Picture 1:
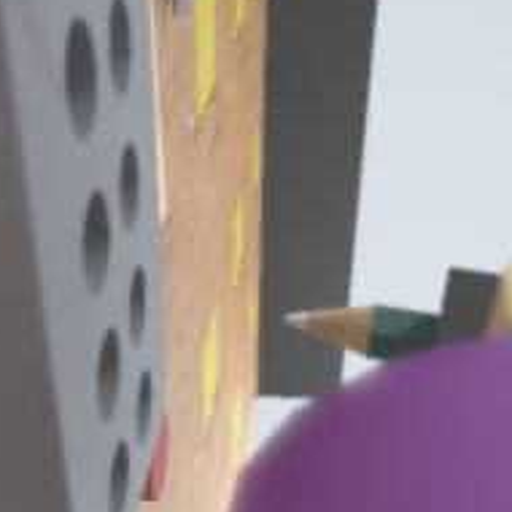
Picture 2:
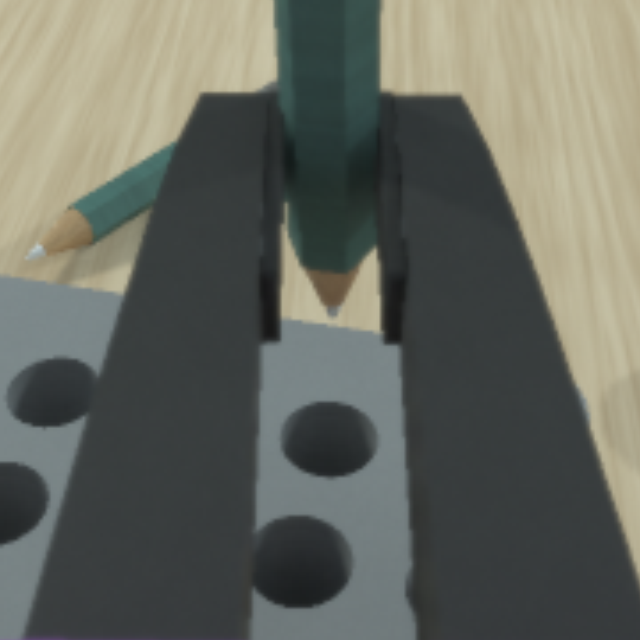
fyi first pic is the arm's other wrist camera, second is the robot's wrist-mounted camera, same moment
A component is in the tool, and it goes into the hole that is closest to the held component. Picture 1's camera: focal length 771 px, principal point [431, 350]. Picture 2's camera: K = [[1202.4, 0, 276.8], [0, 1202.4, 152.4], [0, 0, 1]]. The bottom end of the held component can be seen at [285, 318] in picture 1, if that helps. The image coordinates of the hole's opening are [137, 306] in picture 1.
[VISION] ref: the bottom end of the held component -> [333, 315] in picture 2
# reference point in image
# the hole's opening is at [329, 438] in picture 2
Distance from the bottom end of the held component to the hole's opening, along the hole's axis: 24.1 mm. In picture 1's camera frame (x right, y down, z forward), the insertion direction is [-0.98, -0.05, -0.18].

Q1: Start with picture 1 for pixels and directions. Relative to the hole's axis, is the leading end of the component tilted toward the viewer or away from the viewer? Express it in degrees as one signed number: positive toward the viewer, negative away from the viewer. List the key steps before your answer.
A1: If it were straight, the component would be seen about 89° from end-on
It's seen about 80° from end-on
Its rear end leans 89 - 80 = 9° toward the viewer, so its leading end points away from the viewer
Answer: -9
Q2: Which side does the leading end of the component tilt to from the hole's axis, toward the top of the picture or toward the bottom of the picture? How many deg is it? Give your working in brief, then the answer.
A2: Leading end at [285, 318]
20 mm back along its center line: [401, 336]
If it were straight, that would be at [402, 325]
The difference has a component of 10.9 px toward the bottom of the picture
At about 5.8 px/mm, that's 10.9 / 5.8 = 1.9 mm
Its rear end leans asin(1.9 / 20) = 5° that way, so its leading end points toward the top of the picture
Answer: 5 deg up
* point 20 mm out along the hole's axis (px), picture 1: [261, 313]
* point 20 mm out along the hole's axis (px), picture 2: [331, 334]
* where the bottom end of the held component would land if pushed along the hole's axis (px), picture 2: [329, 442]
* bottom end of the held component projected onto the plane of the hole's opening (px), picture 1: [136, 309]
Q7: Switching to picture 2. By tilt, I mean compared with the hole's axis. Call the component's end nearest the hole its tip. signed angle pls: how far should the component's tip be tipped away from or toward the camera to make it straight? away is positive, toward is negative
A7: -11°
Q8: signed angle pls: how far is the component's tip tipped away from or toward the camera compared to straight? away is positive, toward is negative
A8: +11°
